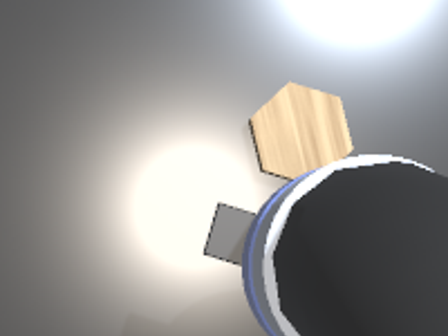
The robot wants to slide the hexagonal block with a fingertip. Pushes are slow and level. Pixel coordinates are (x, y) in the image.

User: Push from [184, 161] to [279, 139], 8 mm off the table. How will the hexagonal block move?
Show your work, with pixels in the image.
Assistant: In the image, it goes mostly right.
The center of mass is at [300, 134].
The push's line passes through the center of mass.
Pushing right, through the center of mass, slides it with almost no turn.
Answer: It slides along with almost no turn.
